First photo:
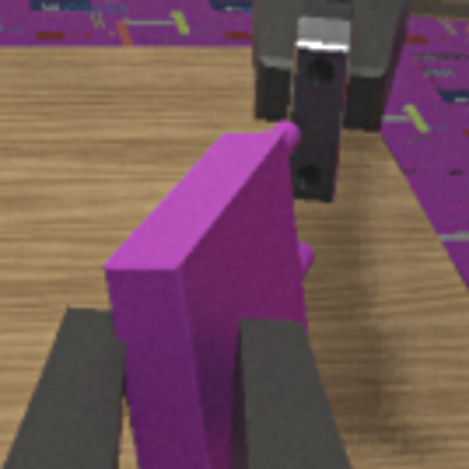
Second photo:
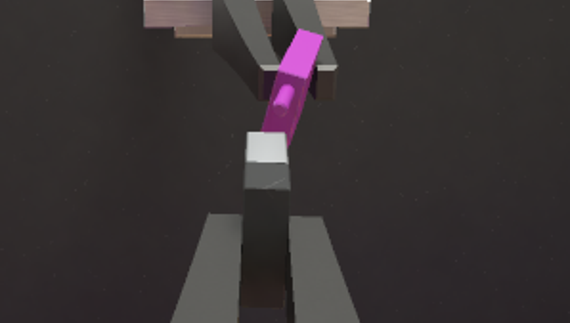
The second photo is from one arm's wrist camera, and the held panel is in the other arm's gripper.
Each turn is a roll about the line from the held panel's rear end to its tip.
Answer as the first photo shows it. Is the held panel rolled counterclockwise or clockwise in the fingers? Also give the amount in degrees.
Counterclockwise, 12°

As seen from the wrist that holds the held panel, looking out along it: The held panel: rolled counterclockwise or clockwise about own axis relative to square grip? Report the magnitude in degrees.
Counterclockwise, 12°

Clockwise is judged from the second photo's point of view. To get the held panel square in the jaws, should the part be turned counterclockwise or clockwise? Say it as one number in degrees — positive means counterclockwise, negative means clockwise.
+12
